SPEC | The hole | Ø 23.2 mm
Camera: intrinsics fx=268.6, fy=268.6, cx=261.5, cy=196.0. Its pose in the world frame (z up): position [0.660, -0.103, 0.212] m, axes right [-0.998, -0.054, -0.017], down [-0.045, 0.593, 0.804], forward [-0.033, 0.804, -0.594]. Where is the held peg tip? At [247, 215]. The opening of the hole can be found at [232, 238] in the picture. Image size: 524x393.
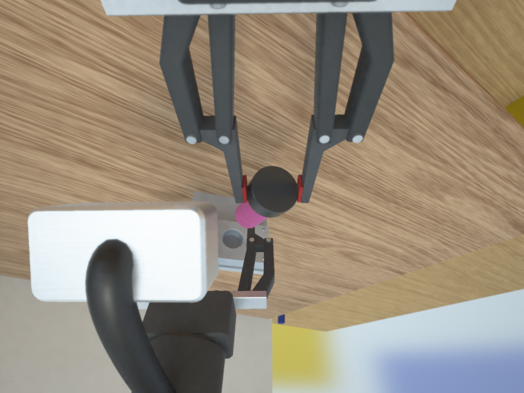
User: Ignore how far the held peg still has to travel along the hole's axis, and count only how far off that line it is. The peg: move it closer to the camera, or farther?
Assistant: Farther
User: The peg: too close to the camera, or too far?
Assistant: Too close
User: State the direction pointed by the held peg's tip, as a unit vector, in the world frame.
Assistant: [0.25, 0.92, -0.29]
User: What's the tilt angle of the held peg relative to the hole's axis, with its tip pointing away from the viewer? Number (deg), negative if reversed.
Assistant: 15.6
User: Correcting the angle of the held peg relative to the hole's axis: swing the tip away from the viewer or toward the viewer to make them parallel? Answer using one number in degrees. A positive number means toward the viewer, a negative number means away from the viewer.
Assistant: 15.6
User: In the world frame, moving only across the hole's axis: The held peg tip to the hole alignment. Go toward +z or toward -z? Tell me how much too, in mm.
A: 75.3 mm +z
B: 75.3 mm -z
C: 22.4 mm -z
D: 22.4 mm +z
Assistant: C
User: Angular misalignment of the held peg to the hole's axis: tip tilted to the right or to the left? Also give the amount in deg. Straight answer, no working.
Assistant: 8.1° left
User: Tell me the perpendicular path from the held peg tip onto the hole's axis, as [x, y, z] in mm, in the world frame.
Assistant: [0.7, -0.1, -22.4]
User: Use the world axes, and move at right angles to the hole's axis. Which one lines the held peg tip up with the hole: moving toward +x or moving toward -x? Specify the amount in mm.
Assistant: 0.7 mm +x
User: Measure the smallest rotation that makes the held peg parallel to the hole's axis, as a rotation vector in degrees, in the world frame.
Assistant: [17, -3, 4]
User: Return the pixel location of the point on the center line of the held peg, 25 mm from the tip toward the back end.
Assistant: [256, 207]
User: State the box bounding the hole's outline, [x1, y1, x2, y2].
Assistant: [222, 229, 242, 247]
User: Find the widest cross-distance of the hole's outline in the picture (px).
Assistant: 20
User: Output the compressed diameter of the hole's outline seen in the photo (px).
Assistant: 18
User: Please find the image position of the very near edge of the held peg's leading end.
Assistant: [243, 225]
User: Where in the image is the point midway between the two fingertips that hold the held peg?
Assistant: [272, 196]
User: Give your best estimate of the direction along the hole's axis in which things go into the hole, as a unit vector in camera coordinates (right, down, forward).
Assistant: [-0.24, 0.57, 0.78]
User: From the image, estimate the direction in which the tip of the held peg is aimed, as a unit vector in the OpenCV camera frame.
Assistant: [-0.30, 0.30, 0.91]
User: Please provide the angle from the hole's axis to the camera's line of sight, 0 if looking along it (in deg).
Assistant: 28.0
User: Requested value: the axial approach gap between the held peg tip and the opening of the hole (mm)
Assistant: 86.9
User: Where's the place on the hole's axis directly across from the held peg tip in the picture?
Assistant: [248, 193]
